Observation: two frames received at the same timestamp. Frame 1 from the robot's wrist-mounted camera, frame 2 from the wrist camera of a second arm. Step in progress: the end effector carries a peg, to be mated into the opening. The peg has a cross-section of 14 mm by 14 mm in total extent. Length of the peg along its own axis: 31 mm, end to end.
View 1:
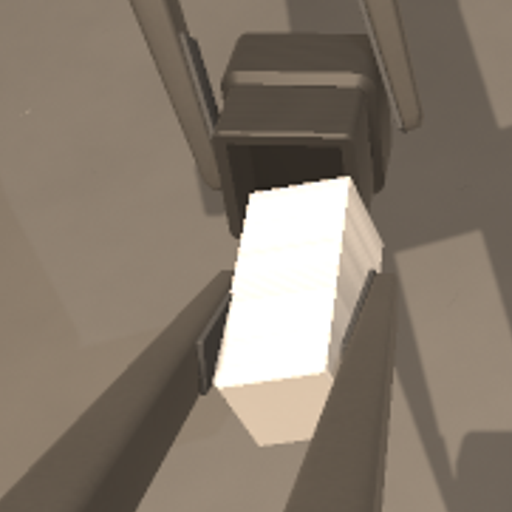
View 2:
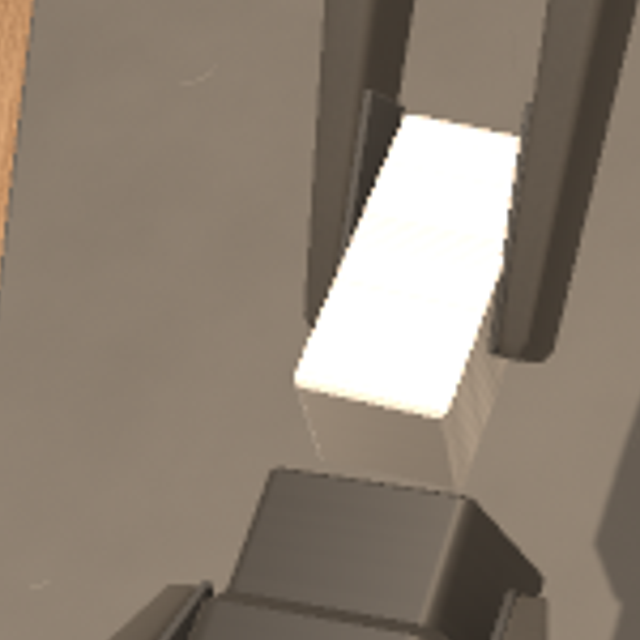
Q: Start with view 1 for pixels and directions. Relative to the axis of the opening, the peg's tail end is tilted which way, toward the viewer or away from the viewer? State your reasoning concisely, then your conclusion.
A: If it were straight, the peg would be seen about 42° from end-on
It's seen about 49° from end-on
Its tail end leans 49 - 42 = 7° away from the viewer, so its tip points toward the viewer
Answer: Away
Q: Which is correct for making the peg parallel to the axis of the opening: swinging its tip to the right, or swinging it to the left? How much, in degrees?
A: 4 degrees right
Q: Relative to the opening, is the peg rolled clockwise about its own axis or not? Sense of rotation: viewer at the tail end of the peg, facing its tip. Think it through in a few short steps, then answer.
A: Across its tip, its midline runs from x=273, y=223 to x=363, y=208
Matched to the opening, that would run from x=271, y=216 to x=365, y=216
So it's rolled about 13° anticlockwise
Answer: No
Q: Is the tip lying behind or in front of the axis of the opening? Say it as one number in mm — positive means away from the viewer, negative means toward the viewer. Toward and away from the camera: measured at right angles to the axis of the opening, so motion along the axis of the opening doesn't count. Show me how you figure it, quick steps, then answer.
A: View 1: tip at x=318, y=216, opening at x=290, y=190
View 2: tip at x=378, y=439, opening at x=412, y=523
Let g be the gap along the axis, d the offset away from view 1's camera, and s the offset to the right in view 1
s ≈ 4.7 mm
In view 1 it looks 2.5 mm out along the axis: 0.66 g + 0.75 d - 0.01 s = 2.5
In view 2 it looks 6.3 mm out along the axis: 0.96 g - 0.19 d - 0.2 s = 6.3
Solving: g = 7.0 mm, d = -2.8 mm
Answer: -2.8
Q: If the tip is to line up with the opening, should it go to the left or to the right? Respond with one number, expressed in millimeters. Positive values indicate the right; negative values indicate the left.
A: -4.7
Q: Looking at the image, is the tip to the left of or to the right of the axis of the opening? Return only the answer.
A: Right
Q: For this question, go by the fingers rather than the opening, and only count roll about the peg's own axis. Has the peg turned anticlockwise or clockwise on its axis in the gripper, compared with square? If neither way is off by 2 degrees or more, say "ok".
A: Anticlockwise
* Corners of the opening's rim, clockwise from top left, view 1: x=225, y=144, x=341, y=146, x=350, y=233, x=241, y=231
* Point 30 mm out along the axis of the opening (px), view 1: x=247, y=343
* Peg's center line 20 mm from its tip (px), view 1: x=301, y=334
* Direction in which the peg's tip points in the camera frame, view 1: [-0.01, -0.73, 0.69]
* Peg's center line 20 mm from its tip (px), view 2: x=447, y=262
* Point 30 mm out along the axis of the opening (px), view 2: x=509, y=231
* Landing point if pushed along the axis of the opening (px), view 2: x=354, y=510
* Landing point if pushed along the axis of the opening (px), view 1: x=326, y=184
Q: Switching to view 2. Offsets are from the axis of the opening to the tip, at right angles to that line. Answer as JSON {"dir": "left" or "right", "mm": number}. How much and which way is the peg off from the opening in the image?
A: {"dir": "left", "mm": 5.2}
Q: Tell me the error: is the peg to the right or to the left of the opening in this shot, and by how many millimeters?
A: To the left, 5.2 millimeters
